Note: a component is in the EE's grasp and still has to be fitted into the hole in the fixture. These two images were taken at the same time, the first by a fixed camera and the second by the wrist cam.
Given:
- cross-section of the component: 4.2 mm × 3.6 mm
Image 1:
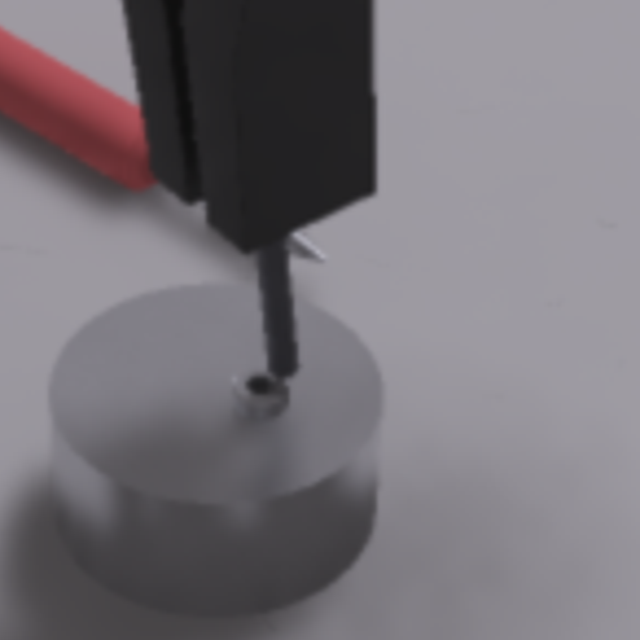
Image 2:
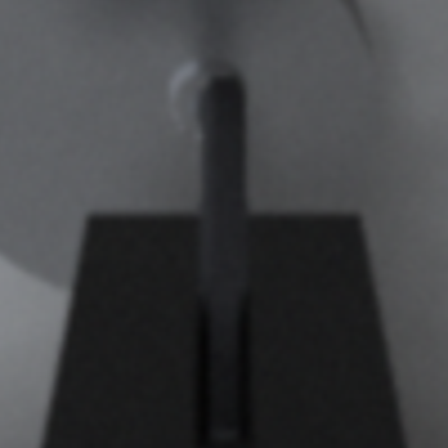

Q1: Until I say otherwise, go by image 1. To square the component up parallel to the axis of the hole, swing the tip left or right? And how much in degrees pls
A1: 6 degrees left
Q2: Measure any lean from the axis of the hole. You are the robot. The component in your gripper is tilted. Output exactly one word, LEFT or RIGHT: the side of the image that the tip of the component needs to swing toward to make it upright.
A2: LEFT
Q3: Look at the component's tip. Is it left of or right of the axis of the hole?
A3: Right
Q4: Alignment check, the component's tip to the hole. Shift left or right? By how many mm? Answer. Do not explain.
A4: 3.1 mm left
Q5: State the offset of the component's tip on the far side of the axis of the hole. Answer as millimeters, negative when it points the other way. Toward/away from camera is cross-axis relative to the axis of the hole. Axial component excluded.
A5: 0.6
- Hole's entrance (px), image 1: (260, 385)
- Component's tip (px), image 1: (284, 371)
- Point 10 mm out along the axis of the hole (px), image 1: (261, 326)
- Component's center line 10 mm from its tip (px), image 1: (278, 312)
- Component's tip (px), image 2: (224, 90)
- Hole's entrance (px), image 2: (209, 106)
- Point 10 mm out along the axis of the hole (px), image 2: (216, 161)
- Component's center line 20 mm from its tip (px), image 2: (224, 222)
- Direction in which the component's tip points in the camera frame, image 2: [0.00, -0.63, 0.78]
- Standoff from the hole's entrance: 1.9 mm
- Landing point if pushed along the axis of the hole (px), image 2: (222, 80)
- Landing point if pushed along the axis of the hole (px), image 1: (283, 382)
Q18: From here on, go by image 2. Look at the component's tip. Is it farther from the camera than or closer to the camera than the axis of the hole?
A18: Closer
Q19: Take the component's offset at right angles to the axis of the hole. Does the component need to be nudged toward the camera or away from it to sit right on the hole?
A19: Away from it
